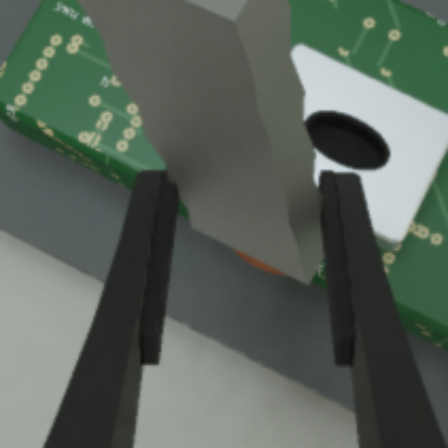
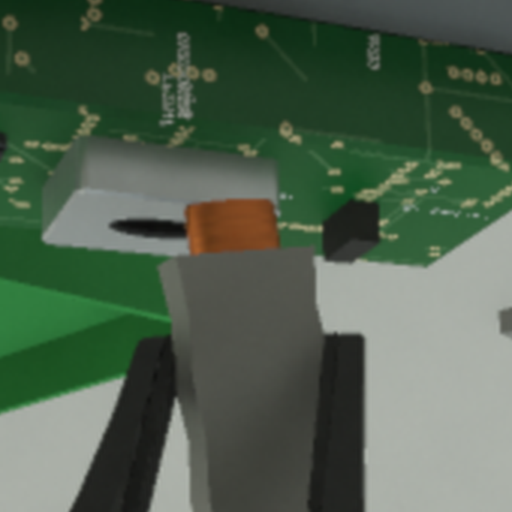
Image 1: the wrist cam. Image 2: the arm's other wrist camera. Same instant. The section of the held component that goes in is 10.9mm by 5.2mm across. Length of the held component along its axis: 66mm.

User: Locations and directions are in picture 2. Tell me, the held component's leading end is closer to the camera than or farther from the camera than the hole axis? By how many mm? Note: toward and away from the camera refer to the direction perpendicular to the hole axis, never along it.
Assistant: closer, 17 mm
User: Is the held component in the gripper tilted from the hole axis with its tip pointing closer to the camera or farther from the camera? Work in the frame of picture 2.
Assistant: closer
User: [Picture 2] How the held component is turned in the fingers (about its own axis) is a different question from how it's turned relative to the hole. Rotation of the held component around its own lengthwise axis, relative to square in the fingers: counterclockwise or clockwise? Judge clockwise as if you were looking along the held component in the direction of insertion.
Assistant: clockwise
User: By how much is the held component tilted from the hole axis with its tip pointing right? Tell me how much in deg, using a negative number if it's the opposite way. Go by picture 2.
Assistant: -7
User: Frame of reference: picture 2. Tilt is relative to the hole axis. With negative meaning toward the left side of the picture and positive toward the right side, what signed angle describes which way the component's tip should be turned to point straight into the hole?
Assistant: +7°
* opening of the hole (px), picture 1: [346, 140]
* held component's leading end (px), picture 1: [266, 251]
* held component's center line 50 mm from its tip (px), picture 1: [199, 59]
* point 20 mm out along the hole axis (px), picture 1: [355, 95]
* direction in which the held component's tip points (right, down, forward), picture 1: [0.09, 0.39, 0.92]
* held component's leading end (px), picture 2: [229, 203]
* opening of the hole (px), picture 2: [159, 229]
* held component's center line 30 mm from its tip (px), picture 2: [266, 468]
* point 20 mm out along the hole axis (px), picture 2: [161, 387]
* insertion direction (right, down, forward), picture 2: [-0.05, -0.96, 0.27]
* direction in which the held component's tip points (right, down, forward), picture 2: [-0.15, -0.98, 0.09]
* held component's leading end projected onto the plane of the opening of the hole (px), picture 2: [228, 178]
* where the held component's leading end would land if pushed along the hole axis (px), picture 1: [267, 254]
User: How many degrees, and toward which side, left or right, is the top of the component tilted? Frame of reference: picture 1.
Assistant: 5 degrees, left
